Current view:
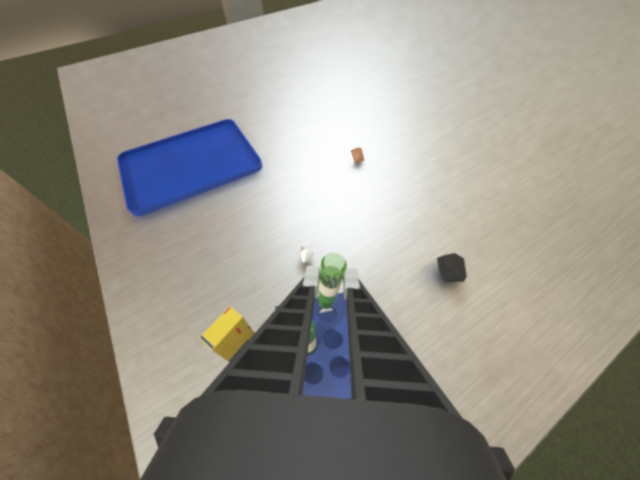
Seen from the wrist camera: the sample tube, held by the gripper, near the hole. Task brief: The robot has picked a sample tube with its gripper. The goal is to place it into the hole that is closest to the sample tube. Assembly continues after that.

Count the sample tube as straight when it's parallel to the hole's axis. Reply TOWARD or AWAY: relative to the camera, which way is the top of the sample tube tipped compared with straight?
TOWARD
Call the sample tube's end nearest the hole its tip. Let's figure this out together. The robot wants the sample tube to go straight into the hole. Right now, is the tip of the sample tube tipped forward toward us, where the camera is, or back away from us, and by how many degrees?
Back away from us, 10 degrees.
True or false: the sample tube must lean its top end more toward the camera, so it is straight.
False
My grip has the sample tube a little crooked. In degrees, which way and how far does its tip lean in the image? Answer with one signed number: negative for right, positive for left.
3°
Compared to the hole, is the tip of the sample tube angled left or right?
Left.
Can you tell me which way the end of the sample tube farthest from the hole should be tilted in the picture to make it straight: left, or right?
Left
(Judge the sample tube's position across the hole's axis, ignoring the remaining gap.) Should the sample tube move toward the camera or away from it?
toward
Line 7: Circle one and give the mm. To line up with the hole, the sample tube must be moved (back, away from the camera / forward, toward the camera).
Forward, toward the camera, 6.1 mm
